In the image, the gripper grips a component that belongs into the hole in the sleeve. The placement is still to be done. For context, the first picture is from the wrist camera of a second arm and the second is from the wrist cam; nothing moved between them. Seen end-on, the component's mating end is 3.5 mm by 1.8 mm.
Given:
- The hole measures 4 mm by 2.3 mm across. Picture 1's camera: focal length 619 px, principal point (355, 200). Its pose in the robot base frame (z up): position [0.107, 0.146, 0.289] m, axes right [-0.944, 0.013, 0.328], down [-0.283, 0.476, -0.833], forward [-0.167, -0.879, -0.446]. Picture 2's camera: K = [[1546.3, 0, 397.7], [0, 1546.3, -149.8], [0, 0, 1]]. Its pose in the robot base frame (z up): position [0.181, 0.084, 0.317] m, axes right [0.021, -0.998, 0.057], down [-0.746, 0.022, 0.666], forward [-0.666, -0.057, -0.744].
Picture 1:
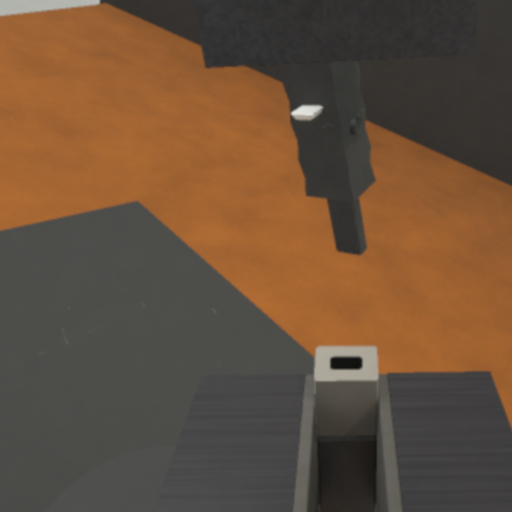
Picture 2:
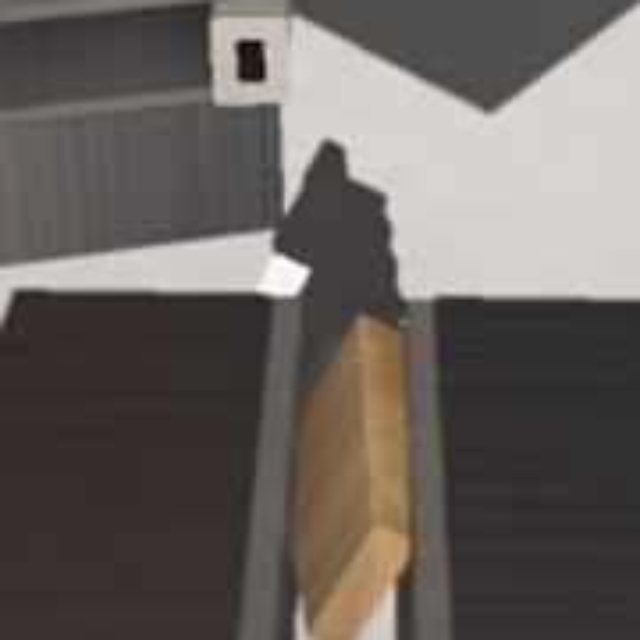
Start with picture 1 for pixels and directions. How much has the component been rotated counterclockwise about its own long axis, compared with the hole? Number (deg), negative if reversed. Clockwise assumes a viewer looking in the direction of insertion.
-29
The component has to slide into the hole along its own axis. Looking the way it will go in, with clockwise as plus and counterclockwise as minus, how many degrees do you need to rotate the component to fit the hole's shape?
-29°
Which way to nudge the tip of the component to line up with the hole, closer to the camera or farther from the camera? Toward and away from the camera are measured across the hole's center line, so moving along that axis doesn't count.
Closer
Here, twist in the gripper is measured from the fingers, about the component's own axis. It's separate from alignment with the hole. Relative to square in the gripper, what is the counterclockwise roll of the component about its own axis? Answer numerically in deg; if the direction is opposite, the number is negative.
-27
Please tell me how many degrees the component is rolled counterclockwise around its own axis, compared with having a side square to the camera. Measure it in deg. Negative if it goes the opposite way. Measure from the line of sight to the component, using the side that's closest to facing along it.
-34
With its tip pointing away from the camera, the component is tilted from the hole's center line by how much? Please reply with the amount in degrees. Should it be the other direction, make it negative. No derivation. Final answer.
-1
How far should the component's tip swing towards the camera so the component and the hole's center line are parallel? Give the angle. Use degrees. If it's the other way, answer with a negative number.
-1
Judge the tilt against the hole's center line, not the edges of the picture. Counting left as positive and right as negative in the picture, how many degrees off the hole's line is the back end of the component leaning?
8°
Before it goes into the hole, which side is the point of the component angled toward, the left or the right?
It's angled toward the right.
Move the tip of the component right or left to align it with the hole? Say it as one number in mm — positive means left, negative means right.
1
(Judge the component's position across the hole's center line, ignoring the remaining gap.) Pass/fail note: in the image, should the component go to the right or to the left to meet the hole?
To the left
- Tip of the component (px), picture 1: (351, 249)
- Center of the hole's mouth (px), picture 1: (346, 362)
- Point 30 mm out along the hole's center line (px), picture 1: (343, 131)
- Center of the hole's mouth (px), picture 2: (250, 61)
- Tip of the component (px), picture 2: (324, 162)
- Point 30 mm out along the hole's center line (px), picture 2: (237, 321)
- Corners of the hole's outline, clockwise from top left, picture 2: (234, 39), (265, 38), (266, 83), (236, 84)
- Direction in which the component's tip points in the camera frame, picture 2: [-0.08, -0.24, 0.97]
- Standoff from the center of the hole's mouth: 13 mm
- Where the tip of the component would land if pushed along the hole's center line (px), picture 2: (321, 68)
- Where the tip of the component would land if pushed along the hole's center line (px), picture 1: (352, 333)
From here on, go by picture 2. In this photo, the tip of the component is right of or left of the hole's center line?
Right
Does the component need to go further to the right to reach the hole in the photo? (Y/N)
N
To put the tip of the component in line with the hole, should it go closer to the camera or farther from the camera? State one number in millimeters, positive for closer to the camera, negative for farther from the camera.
1
